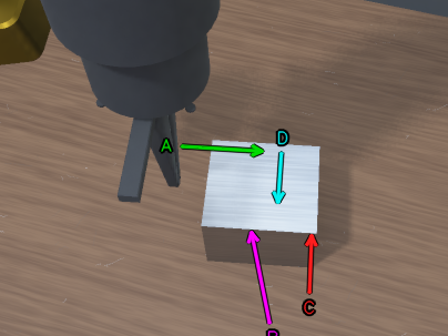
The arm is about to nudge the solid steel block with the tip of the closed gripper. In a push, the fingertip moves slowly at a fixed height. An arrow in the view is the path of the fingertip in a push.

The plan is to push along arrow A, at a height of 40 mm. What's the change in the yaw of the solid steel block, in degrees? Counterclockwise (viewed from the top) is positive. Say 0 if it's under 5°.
-30
